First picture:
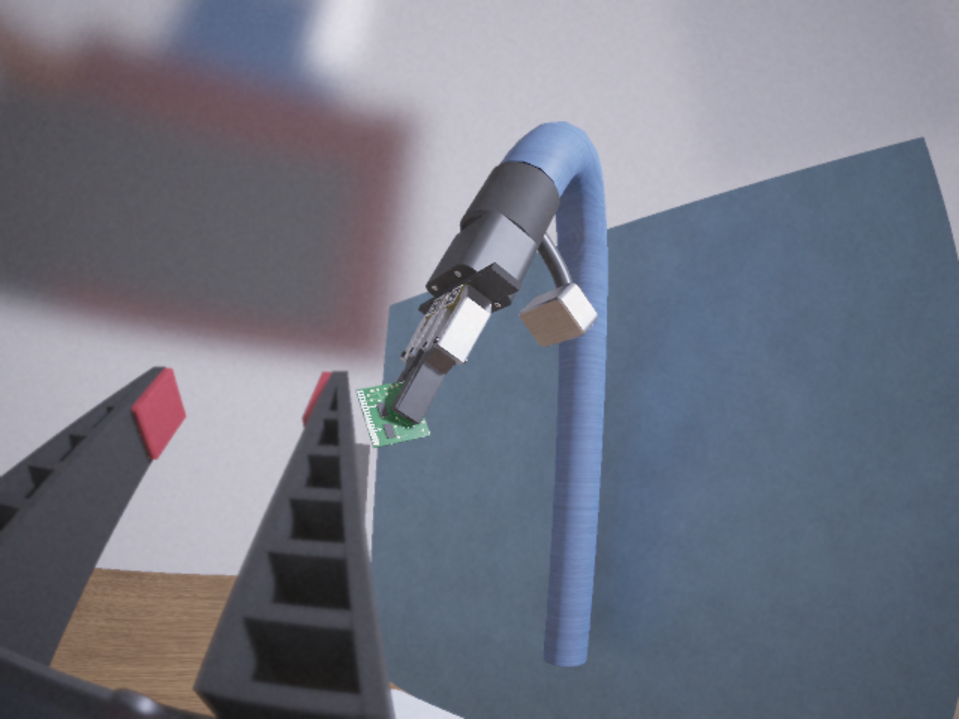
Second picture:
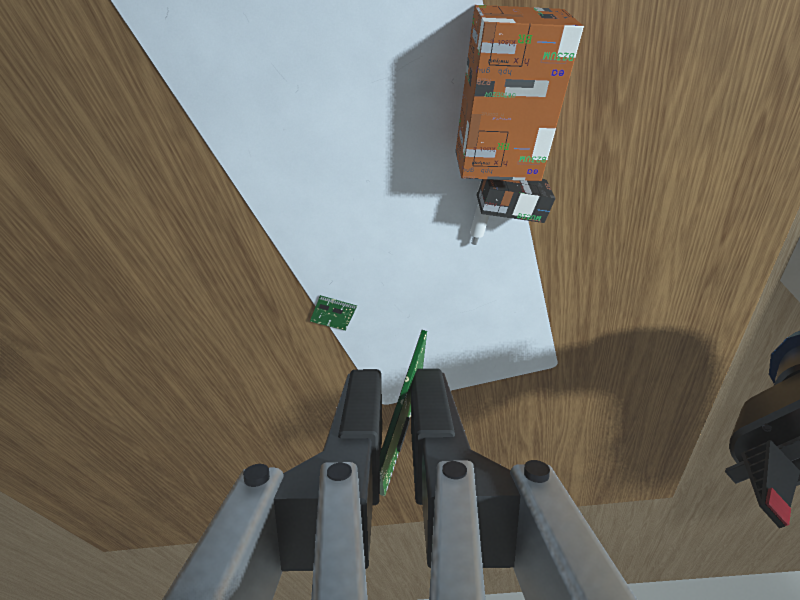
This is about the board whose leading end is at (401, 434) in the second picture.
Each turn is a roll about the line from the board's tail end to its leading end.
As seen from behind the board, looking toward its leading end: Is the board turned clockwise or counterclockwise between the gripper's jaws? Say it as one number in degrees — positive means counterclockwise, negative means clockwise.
-19

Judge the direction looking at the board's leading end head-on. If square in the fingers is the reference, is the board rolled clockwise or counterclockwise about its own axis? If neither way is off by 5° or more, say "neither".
Counterclockwise

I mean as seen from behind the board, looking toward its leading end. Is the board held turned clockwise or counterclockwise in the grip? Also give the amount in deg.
Clockwise, 19°
